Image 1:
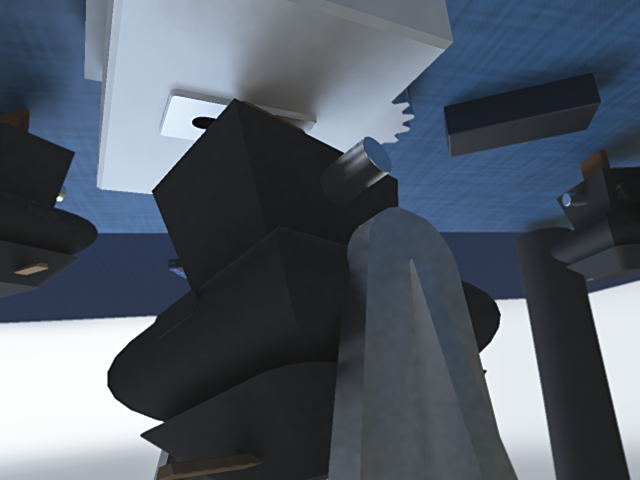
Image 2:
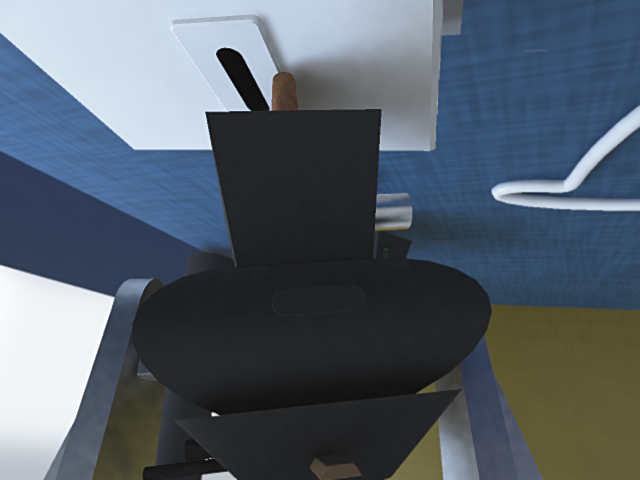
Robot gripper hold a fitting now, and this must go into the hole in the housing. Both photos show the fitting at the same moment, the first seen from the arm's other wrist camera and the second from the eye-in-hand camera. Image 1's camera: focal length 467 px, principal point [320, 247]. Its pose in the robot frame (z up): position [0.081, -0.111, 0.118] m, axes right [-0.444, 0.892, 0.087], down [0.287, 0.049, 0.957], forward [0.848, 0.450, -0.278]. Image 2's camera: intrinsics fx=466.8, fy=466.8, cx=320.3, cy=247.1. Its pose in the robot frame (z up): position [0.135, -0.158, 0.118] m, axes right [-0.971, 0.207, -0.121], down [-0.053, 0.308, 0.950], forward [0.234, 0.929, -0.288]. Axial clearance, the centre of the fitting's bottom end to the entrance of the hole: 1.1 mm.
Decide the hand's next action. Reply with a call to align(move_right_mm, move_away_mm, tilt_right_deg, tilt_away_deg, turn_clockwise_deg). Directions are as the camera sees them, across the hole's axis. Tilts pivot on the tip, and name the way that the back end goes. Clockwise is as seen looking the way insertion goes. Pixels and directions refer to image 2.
align(-8.3, -2.2, -12, 5, -19)
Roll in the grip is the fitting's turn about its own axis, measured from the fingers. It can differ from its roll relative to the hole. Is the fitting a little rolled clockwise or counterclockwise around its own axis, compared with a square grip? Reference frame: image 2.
Clockwise
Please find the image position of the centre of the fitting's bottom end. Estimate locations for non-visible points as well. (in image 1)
[270, 122]
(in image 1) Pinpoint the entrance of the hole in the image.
[238, 128]
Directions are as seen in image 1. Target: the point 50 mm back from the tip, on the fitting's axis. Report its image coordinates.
[311, 329]
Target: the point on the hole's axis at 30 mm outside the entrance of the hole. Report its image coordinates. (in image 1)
[244, 250]
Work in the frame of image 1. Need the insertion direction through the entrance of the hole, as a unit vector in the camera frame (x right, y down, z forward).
[-0.09, -0.96, 0.28]
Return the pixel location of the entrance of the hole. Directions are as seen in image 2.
[245, 84]
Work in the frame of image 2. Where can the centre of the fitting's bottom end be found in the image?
[281, 103]
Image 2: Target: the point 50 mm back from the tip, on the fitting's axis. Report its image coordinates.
[302, 333]
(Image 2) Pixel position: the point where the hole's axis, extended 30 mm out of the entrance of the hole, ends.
[218, 216]
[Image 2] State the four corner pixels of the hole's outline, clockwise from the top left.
[211, 48], [238, 47], [272, 113], [250, 113]
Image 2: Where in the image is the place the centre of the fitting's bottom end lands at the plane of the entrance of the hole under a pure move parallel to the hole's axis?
[282, 99]
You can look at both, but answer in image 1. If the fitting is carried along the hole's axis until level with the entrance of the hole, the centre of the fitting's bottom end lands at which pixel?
[270, 118]
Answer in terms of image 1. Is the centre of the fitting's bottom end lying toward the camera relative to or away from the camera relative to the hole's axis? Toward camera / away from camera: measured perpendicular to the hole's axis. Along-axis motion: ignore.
Toward
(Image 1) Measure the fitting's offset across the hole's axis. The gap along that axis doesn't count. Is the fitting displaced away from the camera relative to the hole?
No
